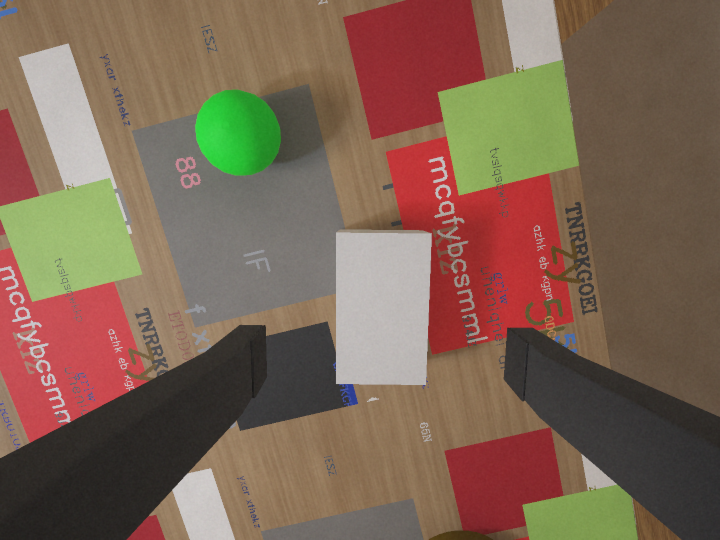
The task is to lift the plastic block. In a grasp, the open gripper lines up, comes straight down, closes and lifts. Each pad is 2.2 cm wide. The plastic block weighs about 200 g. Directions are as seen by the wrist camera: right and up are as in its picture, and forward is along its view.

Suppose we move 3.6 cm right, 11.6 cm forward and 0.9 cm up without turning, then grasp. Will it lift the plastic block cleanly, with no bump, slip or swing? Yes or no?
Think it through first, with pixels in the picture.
Open fingertips: (358, 303) and (494, 304)
Their height above the table: 1.4 cm
Way in: a finger hits the plastic block at (356, 328).
Answer: No
